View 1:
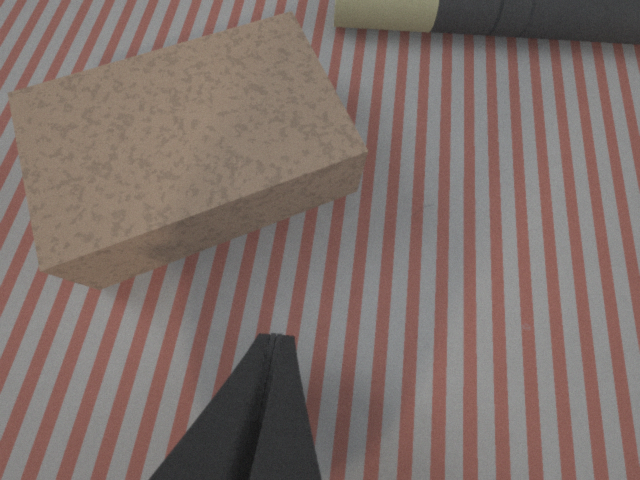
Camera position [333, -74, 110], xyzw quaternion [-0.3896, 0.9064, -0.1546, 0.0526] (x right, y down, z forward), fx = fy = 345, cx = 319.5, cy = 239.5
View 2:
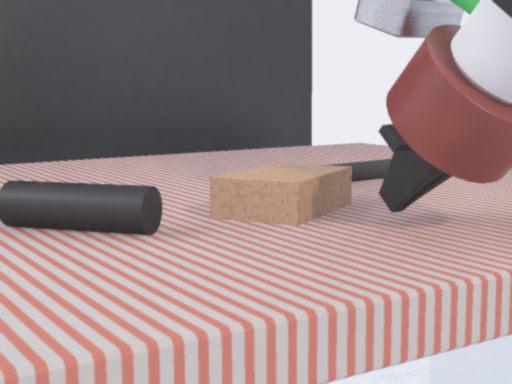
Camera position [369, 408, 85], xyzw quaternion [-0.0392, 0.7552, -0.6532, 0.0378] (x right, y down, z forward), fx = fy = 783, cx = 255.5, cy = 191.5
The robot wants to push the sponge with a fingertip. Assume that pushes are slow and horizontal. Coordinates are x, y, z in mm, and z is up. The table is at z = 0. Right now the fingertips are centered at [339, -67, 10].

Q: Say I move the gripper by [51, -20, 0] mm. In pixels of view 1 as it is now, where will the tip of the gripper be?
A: [218, 190]

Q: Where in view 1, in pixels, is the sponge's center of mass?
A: [198, 146]

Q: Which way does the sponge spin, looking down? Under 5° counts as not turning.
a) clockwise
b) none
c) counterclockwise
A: b
